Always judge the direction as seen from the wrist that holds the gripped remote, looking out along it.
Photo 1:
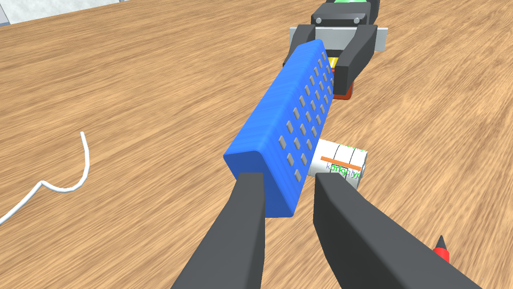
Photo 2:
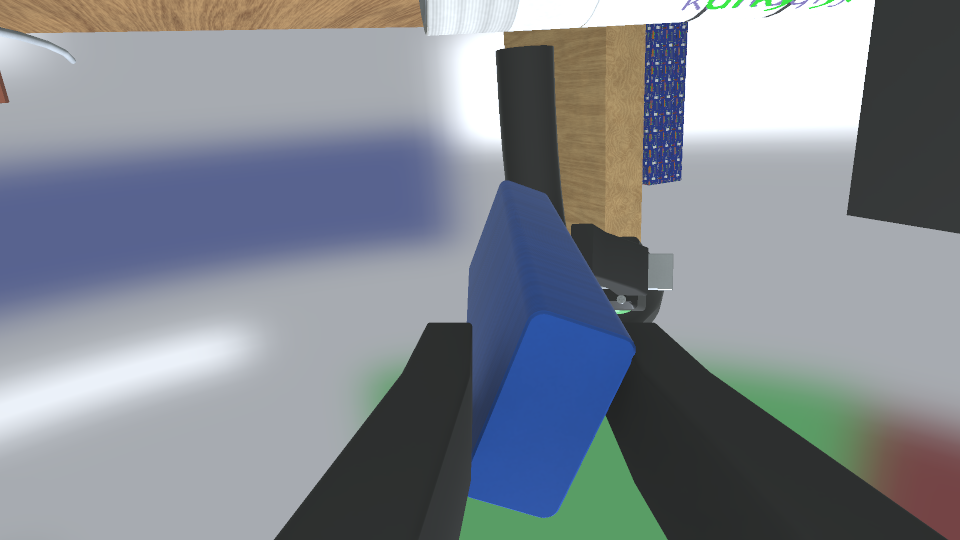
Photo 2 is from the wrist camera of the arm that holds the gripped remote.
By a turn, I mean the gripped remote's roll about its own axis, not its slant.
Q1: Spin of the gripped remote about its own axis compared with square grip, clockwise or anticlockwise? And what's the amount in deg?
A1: 19° clockwise
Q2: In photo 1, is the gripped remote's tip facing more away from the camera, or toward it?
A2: toward
